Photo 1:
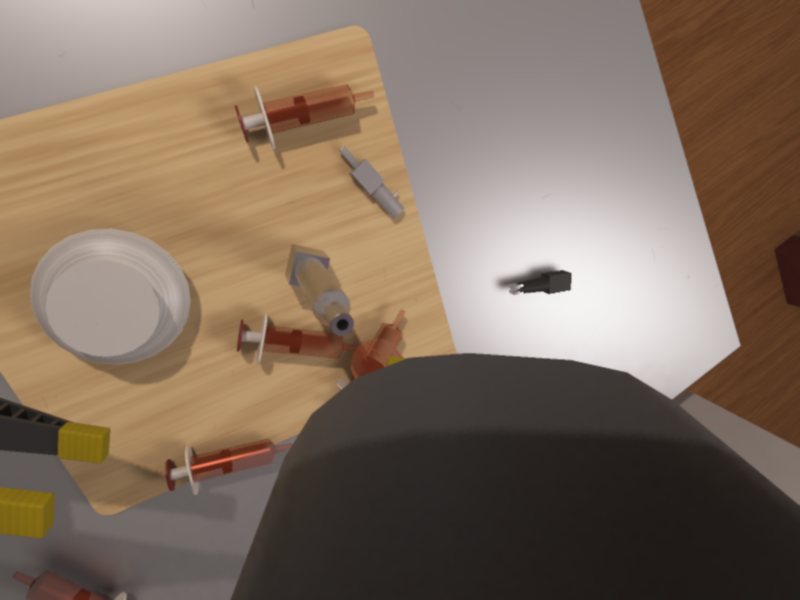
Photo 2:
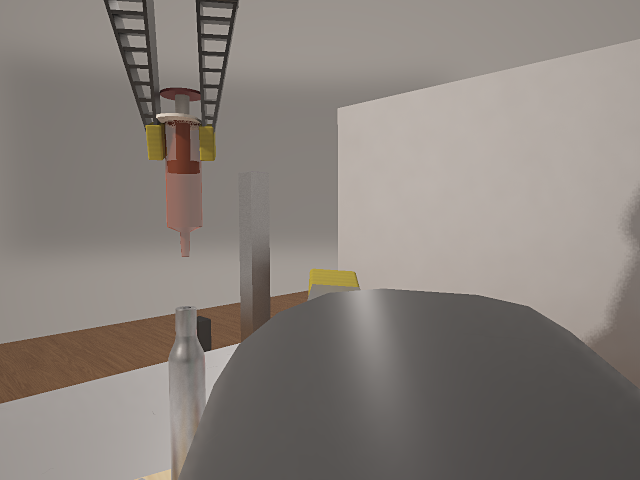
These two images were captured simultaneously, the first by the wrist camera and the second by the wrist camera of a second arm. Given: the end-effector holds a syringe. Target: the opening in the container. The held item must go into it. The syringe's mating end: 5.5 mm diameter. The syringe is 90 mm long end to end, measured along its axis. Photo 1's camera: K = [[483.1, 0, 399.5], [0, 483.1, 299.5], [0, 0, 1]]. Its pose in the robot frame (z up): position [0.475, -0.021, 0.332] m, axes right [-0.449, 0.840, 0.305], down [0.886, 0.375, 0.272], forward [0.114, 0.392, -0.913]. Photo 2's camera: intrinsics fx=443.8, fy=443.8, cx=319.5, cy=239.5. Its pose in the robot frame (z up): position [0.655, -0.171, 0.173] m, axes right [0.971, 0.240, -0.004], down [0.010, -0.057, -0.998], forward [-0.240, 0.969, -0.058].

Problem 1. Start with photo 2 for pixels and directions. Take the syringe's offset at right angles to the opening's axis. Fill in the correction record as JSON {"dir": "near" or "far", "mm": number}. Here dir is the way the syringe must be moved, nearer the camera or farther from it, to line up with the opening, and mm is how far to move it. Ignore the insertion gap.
{"dir": "near", "mm": 3.7}
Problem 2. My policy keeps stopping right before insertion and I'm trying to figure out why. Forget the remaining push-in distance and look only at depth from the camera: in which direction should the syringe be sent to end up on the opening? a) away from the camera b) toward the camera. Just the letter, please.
b
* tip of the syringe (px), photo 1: (364,346)
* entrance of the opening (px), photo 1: (342,324)
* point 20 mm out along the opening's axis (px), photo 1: (351,339)
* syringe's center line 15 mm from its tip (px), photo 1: (374,360)
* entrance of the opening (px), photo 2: (185,307)
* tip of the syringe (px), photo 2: (185,256)
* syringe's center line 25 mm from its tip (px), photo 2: (184,212)
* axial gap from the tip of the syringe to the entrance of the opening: 28.3 mm
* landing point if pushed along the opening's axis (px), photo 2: (186,306)
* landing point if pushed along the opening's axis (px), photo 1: (350,324)
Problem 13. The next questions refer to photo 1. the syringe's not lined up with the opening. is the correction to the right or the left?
to the left
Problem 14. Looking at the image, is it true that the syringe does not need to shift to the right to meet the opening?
Yes
